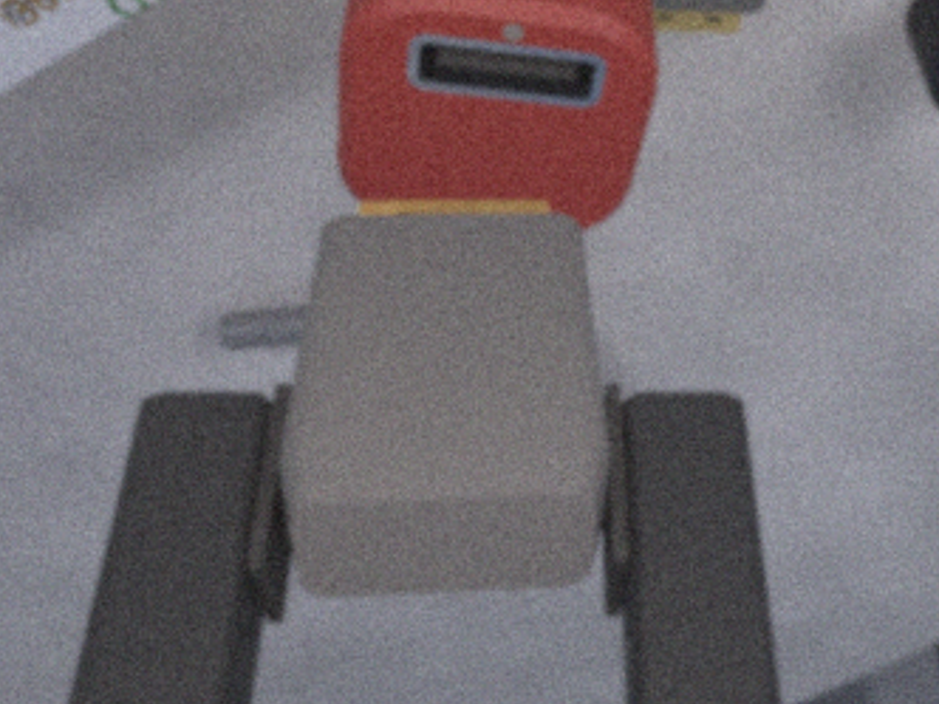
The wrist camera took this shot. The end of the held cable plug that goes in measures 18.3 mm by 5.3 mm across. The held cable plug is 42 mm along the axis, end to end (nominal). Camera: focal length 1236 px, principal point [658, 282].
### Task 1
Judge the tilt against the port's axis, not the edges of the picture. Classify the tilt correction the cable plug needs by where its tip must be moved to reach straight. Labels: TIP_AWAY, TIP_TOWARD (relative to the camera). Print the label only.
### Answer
TIP_TOWARD
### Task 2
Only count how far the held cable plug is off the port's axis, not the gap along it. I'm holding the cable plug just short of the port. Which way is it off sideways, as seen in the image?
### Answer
Left.
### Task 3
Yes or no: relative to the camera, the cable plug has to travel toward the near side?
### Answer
Yes
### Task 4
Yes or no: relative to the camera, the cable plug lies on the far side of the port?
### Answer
Yes
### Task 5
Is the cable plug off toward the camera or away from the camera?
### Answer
away from the camera
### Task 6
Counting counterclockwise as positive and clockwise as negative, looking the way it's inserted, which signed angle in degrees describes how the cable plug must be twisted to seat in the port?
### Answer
-7°
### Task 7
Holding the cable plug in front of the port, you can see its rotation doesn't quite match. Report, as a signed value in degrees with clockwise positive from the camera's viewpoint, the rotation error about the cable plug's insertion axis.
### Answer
-7 degrees
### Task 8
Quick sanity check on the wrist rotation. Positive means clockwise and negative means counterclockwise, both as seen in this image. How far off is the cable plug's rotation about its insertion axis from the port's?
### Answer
-7°
